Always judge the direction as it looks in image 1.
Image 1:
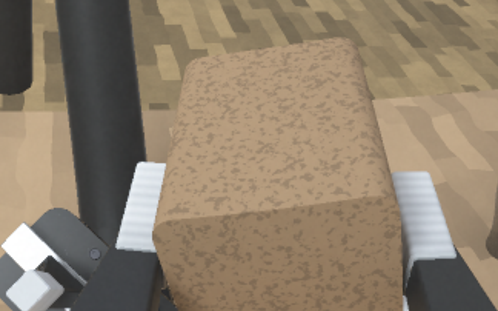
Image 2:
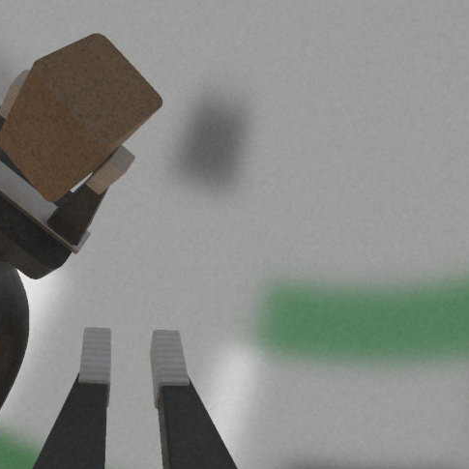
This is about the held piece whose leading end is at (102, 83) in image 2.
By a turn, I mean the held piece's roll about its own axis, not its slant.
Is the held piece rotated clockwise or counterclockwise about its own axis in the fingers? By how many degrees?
Counterclockwise, 12°
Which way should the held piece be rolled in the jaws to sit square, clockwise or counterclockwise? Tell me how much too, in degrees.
Clockwise, 12°
